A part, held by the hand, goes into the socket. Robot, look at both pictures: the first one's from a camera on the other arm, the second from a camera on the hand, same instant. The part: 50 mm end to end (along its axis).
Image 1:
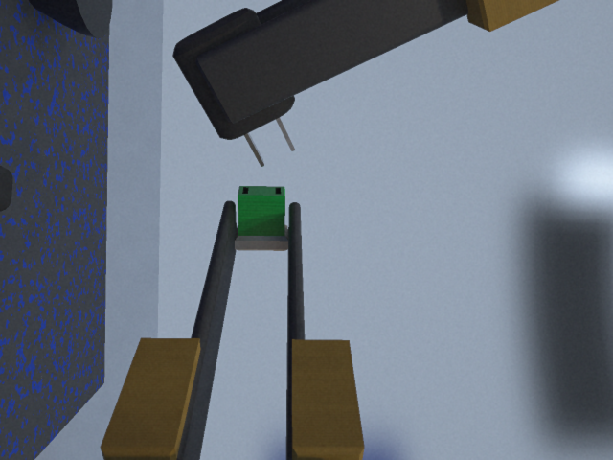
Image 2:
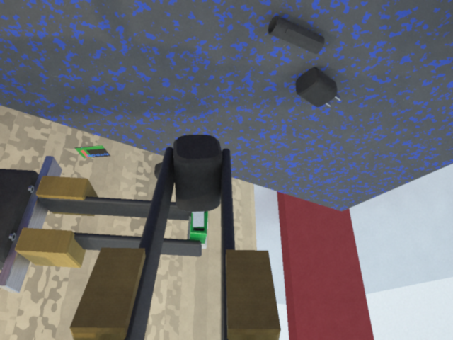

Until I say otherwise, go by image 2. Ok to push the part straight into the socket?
Not yet. Tilt the part's back end 8° to the right and 26° toward the viewer, pivoting on its tip. Roll it 6° clockwise, as seen from its back end. Move the part 1.1 mm to the right and 6.1 mm away from the viewer. Then guide it straight in.
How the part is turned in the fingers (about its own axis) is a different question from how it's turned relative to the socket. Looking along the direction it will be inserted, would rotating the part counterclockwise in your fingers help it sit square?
No
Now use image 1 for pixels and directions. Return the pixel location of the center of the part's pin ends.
(277, 156)
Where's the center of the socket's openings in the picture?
(261, 190)
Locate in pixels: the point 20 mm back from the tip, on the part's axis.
(253, 108)
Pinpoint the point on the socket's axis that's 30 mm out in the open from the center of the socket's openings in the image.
(261, 113)
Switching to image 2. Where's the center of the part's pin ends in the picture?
(197, 219)
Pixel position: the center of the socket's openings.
(199, 220)
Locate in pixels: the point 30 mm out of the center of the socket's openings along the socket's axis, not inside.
(203, 198)
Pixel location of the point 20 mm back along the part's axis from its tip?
(197, 191)
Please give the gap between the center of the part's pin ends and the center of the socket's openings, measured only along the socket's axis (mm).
14.7
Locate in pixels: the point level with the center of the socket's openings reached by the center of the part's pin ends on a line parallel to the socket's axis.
(196, 228)
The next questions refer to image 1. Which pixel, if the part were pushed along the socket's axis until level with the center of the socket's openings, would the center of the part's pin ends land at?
(277, 192)
